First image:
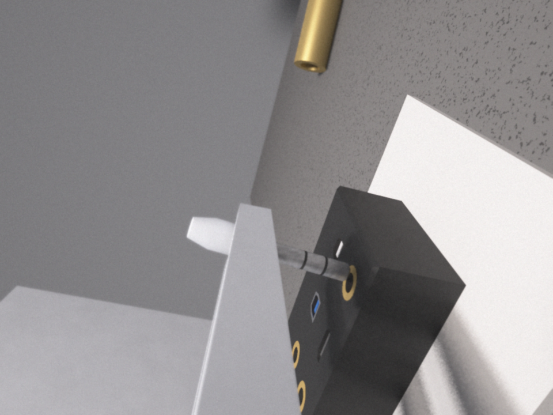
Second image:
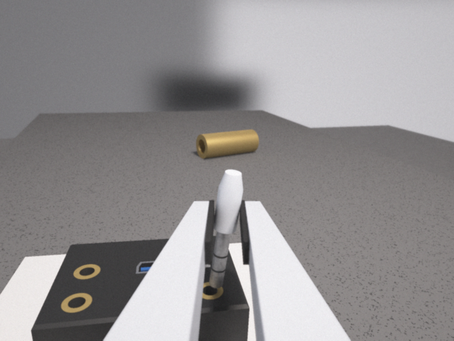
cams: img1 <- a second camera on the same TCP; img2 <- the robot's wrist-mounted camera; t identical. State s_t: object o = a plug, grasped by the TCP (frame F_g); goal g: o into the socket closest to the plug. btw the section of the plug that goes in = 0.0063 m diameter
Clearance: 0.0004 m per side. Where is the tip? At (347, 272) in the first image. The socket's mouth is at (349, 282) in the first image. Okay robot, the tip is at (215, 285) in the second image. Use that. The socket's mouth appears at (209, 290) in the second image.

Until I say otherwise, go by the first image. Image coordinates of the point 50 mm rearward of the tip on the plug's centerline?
(207, 232)
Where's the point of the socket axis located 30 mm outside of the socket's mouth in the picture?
(265, 265)
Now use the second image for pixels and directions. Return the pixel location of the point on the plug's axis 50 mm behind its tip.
(231, 185)
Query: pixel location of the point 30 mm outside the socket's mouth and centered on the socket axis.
(211, 231)
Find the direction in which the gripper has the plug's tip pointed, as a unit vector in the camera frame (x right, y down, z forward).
[-0.14, 0.94, 0.32]
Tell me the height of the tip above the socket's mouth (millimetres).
1.5 mm
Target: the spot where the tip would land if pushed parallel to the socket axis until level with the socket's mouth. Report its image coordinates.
(215, 287)
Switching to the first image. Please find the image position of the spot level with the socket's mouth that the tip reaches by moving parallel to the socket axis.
(351, 273)
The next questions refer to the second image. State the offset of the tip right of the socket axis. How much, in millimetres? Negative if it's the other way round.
2.6
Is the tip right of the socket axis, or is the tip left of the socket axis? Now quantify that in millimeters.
Right, 2.6 mm
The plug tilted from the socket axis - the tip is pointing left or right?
Left
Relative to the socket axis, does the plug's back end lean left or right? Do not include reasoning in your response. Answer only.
Right
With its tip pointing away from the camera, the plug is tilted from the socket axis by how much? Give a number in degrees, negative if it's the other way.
1
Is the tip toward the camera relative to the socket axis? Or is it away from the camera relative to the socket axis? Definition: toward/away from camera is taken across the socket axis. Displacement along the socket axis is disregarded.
Away
